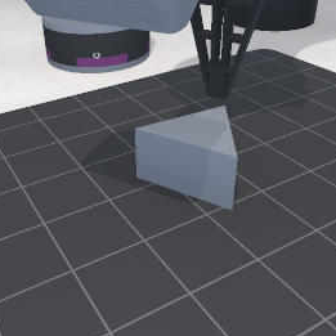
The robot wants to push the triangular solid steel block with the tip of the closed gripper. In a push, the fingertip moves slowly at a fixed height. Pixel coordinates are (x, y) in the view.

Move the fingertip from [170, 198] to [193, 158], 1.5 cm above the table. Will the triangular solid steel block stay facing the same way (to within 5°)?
Yes
